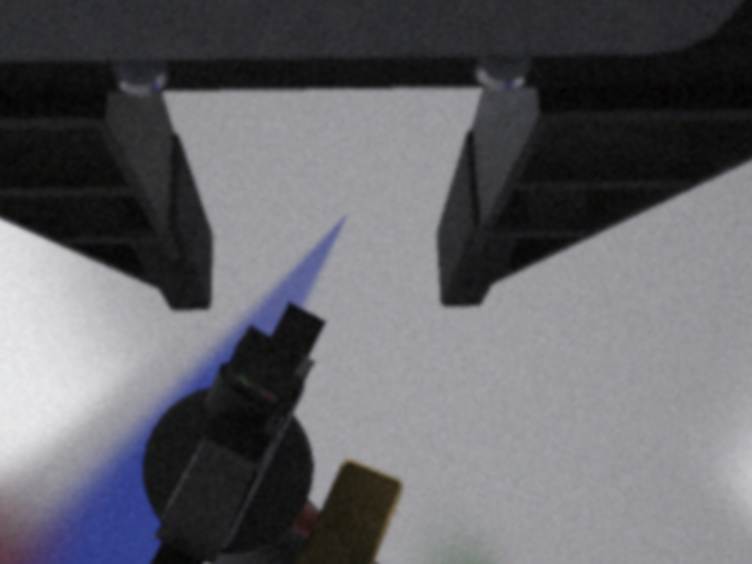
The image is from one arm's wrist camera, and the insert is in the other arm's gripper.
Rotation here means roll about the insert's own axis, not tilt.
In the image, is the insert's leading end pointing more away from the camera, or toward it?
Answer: toward
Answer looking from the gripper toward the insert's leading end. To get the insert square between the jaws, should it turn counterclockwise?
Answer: no
